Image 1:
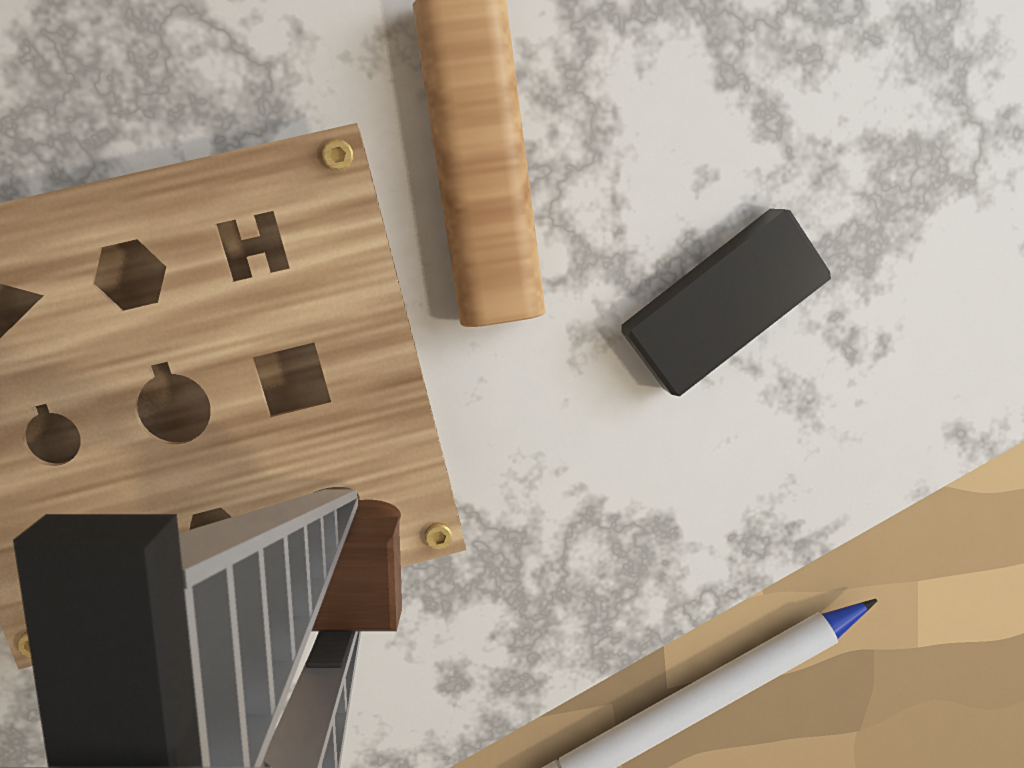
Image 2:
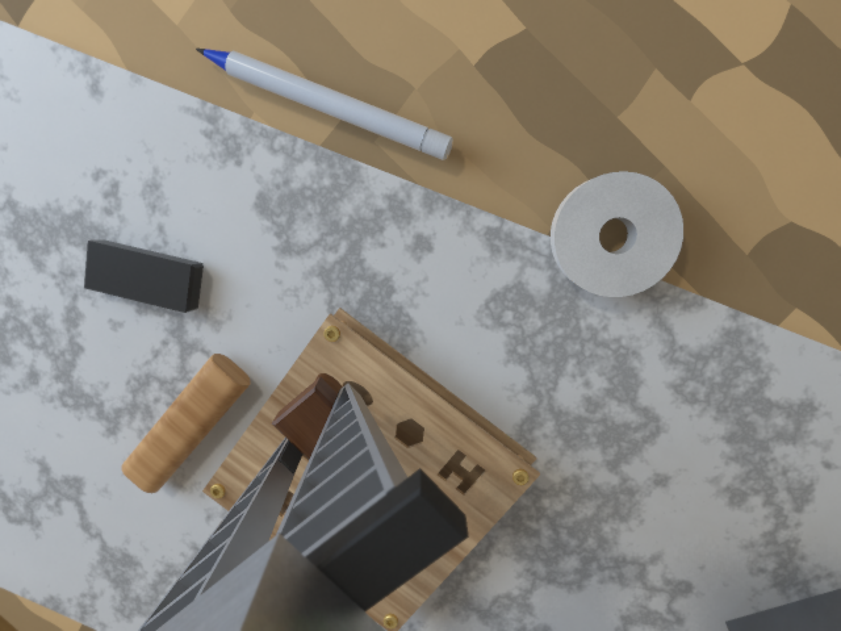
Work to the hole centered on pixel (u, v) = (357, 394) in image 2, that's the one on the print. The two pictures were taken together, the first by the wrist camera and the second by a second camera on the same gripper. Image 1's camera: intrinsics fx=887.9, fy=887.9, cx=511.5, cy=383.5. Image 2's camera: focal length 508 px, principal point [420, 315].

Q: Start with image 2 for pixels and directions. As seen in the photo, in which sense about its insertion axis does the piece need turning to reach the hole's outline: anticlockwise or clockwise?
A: anticlockwise

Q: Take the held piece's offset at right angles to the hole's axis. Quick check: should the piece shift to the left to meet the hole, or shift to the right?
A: It should shift to the right.

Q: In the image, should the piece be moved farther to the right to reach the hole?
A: Yes

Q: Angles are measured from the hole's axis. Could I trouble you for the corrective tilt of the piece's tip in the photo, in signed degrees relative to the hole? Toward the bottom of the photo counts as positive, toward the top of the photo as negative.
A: +4.3°

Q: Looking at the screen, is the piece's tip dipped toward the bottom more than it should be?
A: No

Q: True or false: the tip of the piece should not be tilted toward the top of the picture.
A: True

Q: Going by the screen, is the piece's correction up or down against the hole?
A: The correction is down on the screen.

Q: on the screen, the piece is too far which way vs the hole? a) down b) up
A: b

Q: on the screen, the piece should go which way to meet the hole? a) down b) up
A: a

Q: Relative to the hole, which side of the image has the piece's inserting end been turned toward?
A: Left

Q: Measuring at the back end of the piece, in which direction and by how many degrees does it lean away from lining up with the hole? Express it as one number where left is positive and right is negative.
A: -6.8°
